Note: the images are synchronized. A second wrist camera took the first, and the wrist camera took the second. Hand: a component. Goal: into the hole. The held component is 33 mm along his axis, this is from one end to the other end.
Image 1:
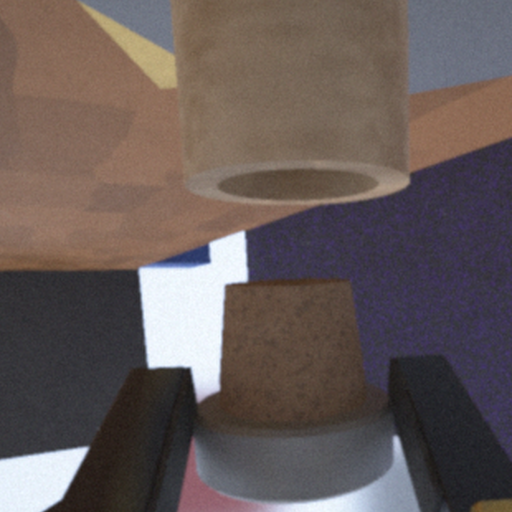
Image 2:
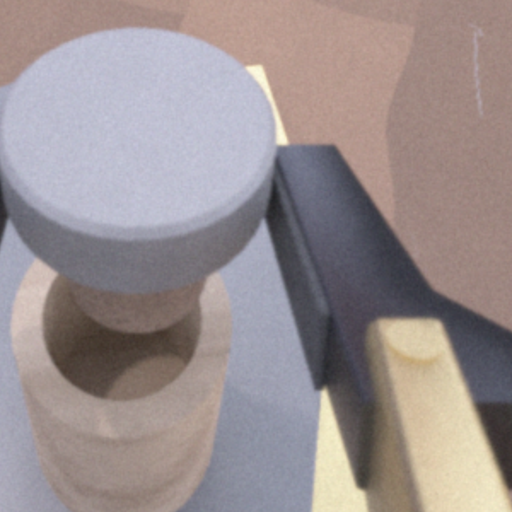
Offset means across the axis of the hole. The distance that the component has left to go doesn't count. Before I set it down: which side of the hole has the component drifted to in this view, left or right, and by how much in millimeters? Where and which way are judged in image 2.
Right, 2.6 millimeters

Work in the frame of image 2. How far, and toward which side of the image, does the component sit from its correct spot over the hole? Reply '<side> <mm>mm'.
right 2.6mm

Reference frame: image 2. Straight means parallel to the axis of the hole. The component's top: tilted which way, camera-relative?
Away from the camera.
